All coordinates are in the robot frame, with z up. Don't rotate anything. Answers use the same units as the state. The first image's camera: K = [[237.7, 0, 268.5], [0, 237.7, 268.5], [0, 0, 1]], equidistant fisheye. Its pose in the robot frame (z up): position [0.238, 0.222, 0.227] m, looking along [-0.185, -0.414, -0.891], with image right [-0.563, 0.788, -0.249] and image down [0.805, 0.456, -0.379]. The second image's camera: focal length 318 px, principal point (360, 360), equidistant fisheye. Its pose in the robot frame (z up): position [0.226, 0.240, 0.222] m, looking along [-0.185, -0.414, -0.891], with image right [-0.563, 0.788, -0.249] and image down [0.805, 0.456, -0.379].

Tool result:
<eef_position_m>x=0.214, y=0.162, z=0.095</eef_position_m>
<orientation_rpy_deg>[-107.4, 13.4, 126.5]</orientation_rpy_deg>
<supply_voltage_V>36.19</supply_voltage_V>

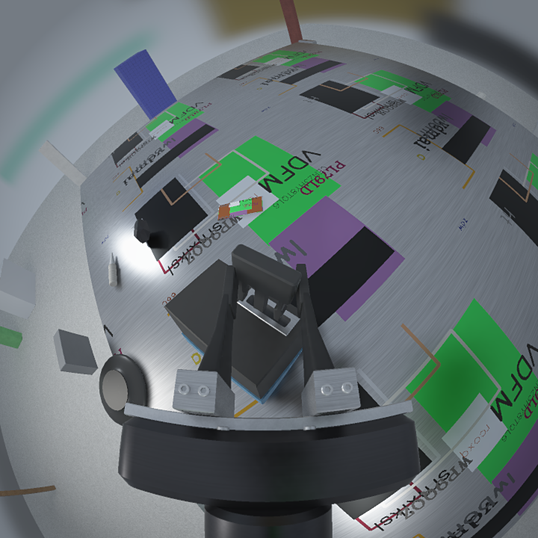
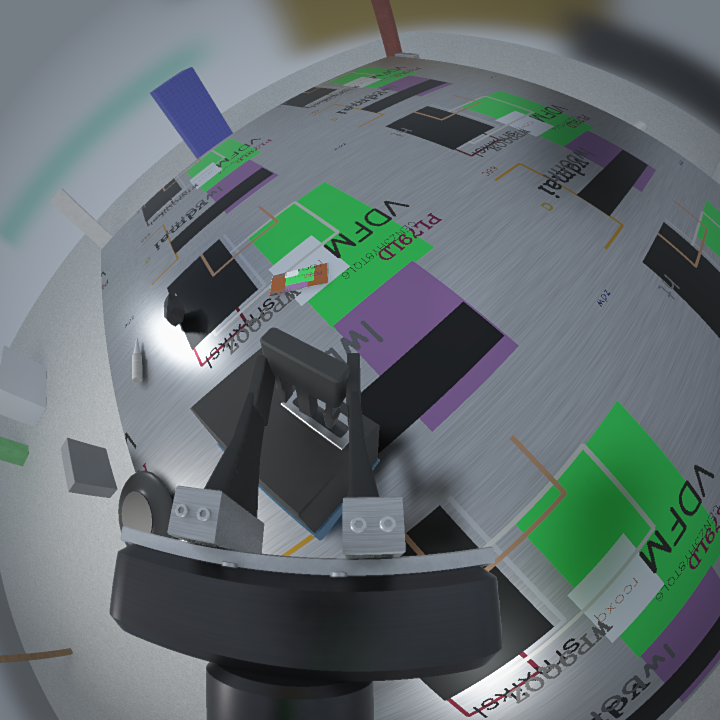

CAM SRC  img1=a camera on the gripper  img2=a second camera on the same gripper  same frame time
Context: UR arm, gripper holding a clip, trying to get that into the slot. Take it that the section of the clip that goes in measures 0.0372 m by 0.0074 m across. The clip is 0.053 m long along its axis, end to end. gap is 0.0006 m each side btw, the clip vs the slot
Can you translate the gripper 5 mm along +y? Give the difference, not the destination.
x=0.000, y=0.005, z=0.000
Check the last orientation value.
[-107.4, 13.4, 126.5]
